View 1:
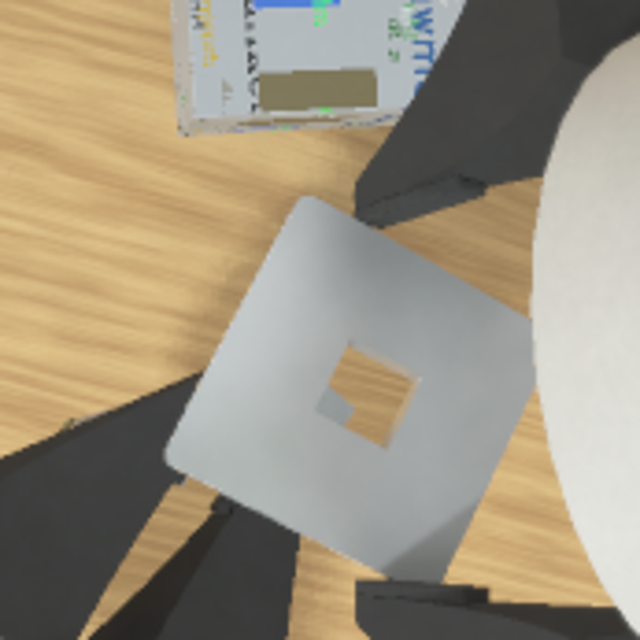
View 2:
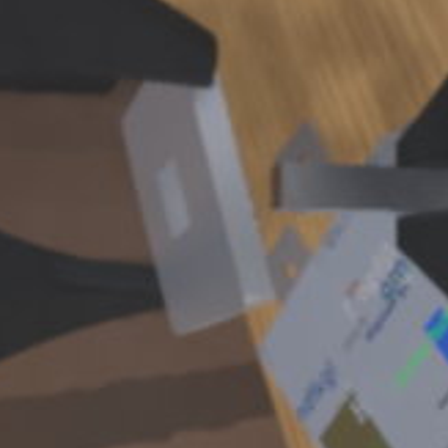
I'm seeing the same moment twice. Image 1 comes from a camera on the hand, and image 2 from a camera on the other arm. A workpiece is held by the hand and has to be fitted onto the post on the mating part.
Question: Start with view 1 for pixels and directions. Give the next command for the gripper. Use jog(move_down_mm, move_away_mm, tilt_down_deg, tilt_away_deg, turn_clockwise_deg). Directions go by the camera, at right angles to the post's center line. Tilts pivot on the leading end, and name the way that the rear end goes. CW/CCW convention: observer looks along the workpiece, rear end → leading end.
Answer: jog(1.2, 0.7, 3, 15, 8)

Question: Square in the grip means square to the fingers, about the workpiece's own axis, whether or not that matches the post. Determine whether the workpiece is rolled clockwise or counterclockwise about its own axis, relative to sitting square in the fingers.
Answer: Clockwise
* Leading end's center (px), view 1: (360, 397)
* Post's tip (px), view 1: (324, 413)
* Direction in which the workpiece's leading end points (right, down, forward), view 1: [-0.20, 0.01, 0.98]
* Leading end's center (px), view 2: (200, 194)
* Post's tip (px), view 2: (276, 187)
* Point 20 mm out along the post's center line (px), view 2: (145, 183)
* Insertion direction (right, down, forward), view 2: [0.94, 0.00, 0.34]
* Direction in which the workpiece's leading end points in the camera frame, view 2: [0.85, -0.22, 0.47]
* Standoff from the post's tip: 11.6 mm
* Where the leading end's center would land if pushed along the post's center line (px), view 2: (275, 196)
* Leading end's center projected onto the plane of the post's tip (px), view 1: (318, 405)
